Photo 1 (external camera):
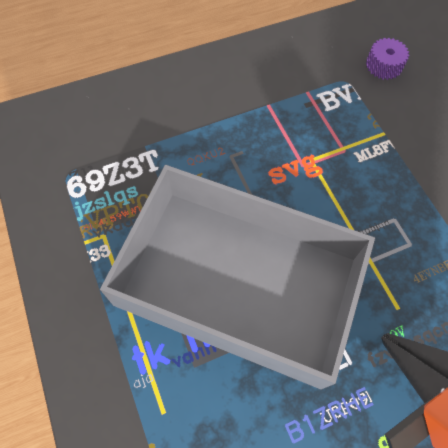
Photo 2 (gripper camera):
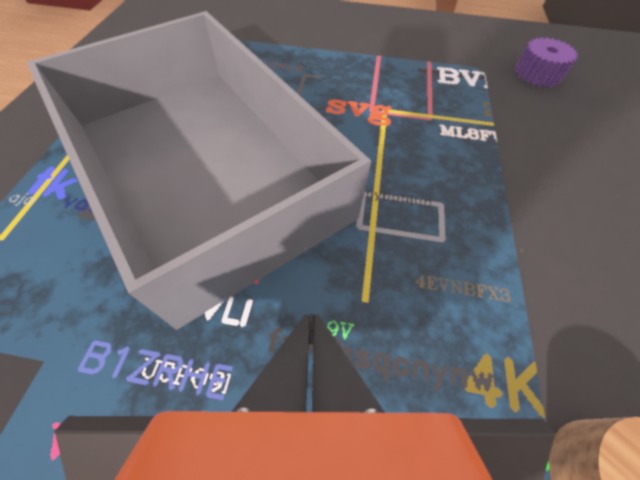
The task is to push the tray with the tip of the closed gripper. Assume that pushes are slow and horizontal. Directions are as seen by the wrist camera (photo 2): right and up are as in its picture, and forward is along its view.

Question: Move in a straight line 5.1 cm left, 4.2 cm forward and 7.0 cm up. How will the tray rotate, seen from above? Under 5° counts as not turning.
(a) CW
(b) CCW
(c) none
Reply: c

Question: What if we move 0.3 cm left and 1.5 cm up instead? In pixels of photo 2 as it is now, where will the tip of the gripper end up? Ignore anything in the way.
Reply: [305, 290]

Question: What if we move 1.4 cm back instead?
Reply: [310, 327]
